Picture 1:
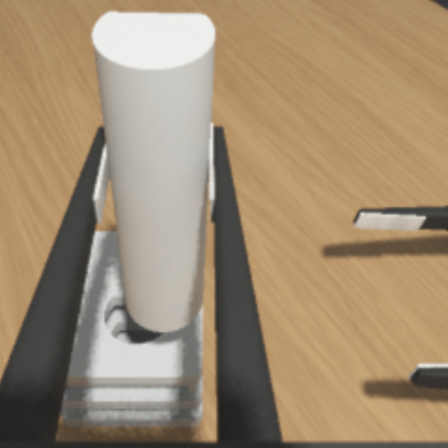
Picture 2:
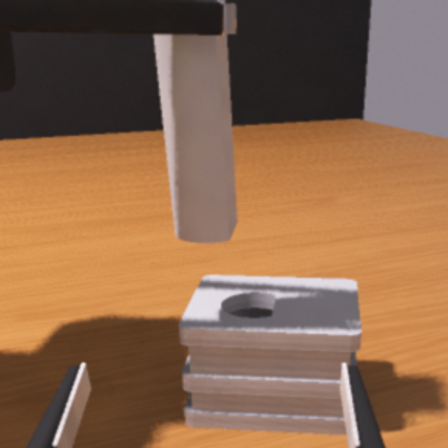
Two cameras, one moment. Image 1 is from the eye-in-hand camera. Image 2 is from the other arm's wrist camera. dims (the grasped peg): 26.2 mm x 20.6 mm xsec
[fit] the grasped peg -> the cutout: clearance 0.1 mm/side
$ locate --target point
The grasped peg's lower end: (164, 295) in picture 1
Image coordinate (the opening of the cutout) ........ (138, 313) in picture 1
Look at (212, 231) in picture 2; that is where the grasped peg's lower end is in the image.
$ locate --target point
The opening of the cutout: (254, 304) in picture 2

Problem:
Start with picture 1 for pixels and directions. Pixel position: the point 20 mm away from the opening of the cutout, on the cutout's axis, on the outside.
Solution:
(134, 283)
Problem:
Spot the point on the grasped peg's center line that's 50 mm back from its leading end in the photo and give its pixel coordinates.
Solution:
(160, 199)
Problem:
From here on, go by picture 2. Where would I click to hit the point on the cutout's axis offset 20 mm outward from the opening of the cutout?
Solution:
(254, 254)
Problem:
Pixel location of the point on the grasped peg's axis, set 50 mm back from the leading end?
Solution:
(200, 74)
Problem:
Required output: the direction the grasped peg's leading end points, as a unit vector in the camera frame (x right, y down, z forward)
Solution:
[0.04, 0.87, 0.49]
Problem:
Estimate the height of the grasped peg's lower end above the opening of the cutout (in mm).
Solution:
32.0 mm
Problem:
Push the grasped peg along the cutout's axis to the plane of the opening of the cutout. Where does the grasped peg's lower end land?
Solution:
(215, 315)
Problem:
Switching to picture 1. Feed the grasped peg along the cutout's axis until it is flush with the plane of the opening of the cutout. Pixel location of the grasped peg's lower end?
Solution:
(168, 344)
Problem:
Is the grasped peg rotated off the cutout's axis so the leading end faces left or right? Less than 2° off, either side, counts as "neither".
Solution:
neither
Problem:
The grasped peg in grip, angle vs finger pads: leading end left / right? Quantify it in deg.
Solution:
left, 1°
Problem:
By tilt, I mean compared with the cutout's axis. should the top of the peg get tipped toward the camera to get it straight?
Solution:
no
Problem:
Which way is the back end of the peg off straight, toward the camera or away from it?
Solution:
Toward the camera, by 2°.
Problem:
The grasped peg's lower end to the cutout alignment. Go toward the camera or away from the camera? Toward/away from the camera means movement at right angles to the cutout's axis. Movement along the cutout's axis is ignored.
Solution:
away
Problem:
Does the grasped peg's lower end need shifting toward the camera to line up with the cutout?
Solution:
no
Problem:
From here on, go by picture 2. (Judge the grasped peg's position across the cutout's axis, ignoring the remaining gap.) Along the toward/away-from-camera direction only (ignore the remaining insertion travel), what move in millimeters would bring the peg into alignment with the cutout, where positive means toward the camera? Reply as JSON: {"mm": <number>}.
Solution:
{"mm": -10.4}
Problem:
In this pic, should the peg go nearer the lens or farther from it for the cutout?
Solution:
Farther
